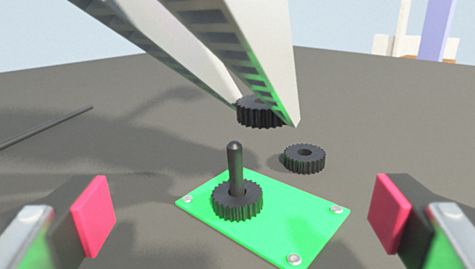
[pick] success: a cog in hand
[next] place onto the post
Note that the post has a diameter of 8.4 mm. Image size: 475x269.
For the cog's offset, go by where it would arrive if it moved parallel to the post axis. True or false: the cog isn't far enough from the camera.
False
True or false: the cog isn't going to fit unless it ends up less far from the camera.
True
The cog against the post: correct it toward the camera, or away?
toward the camera
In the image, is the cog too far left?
No
